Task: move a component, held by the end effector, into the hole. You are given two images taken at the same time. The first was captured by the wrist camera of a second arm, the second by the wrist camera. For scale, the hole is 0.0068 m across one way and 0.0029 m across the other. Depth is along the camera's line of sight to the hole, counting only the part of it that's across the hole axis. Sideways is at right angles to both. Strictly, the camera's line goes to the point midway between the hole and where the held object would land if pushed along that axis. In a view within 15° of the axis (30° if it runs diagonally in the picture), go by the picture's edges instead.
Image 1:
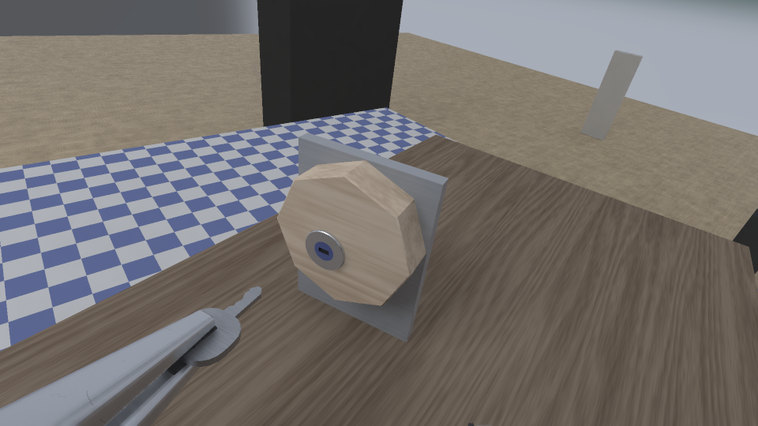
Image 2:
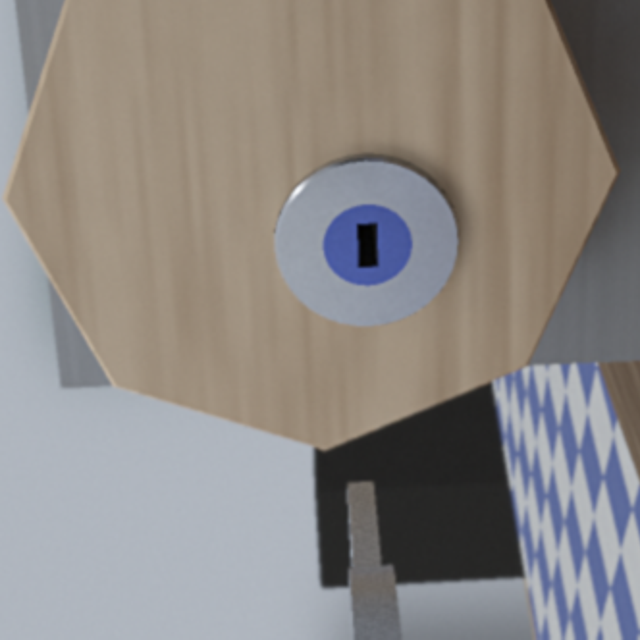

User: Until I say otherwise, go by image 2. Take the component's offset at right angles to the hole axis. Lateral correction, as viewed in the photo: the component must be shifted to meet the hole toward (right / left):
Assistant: Right

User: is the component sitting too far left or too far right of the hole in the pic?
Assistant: too far left

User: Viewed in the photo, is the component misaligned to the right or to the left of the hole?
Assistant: Left

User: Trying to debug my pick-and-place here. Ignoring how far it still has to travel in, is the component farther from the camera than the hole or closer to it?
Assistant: Farther

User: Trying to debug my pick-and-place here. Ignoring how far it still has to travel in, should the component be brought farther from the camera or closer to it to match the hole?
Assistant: Closer
